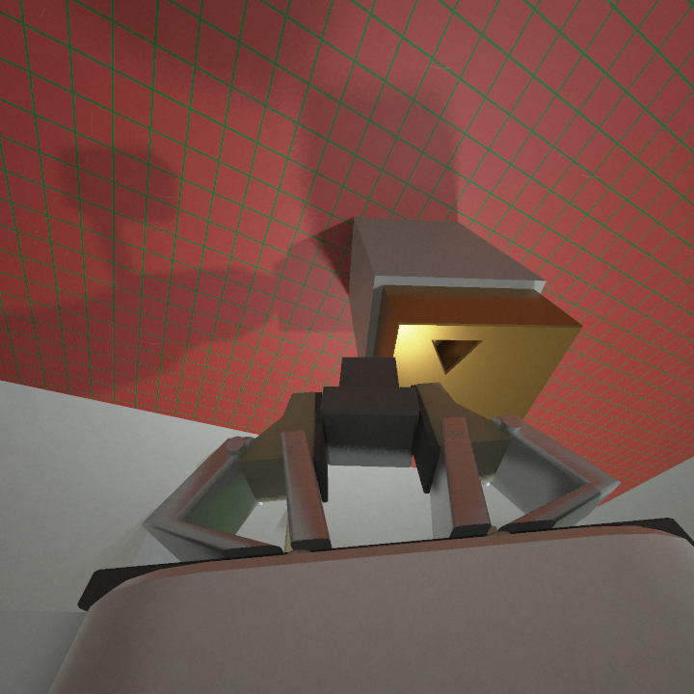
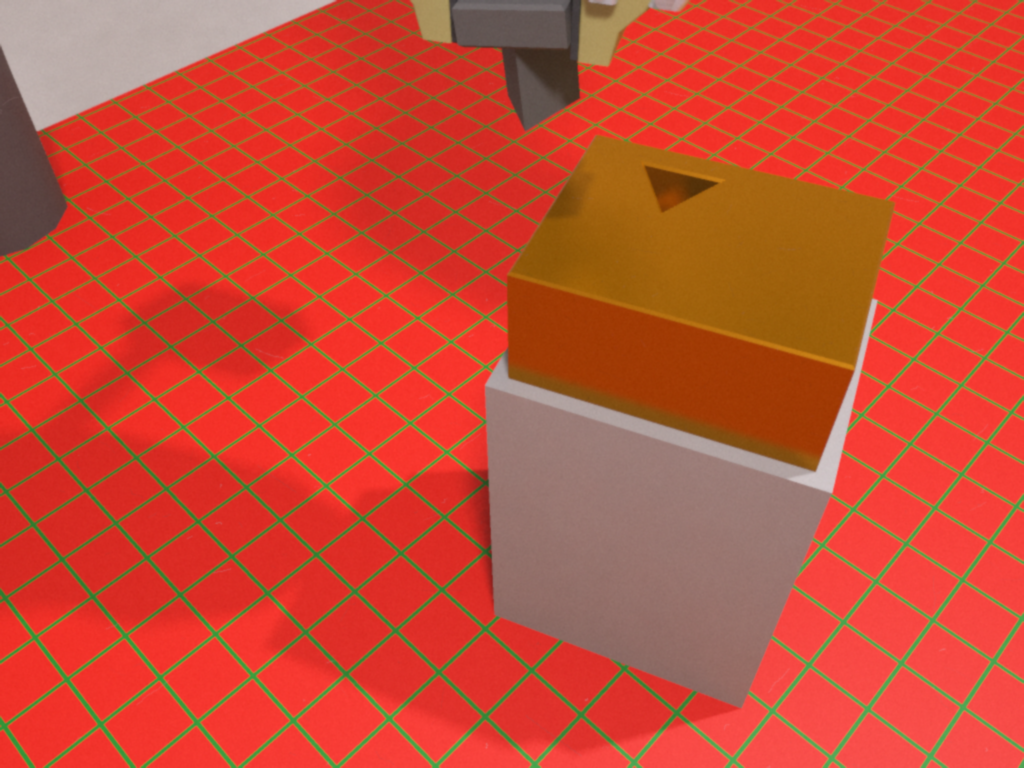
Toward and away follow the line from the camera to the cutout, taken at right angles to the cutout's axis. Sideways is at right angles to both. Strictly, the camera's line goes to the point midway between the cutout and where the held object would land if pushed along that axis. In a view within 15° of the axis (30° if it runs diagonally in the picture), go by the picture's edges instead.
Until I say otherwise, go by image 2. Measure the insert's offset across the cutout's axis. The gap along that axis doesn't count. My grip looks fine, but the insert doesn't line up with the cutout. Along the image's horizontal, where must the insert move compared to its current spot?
To the right of it.
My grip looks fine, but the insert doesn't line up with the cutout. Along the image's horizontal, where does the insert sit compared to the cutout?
To the left of it.
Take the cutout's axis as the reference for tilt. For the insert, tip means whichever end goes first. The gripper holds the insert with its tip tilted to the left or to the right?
The tip is tilted to the right.
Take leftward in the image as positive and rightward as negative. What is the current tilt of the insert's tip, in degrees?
-6.7°
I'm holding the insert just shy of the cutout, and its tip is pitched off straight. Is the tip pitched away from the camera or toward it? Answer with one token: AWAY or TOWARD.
TOWARD
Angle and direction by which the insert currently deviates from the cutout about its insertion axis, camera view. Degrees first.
5.9° counterclockwise
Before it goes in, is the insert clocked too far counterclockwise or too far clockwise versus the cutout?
counterclockwise
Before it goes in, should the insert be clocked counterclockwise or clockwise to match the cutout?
clockwise
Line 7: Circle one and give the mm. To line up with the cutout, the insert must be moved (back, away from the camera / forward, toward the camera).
Forward, toward the camera, 12.6 mm
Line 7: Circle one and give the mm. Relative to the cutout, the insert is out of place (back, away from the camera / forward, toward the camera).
Back, away from the camera, 12.6 mm
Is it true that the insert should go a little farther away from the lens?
No
